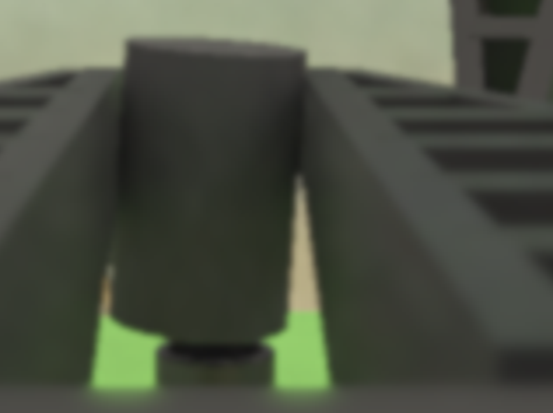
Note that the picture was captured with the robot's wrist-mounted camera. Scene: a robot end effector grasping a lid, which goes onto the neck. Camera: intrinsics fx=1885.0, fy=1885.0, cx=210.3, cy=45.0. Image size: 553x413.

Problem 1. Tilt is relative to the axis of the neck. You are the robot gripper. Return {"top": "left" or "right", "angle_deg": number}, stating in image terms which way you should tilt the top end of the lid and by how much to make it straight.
{"top": "left", "angle_deg": 4}
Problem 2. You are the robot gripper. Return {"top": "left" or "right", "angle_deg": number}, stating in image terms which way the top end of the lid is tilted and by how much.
{"top": "right", "angle_deg": 4}
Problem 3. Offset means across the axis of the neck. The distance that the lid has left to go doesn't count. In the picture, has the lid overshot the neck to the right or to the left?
It has overshot to the left.
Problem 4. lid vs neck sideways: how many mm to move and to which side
1.5 mm, right
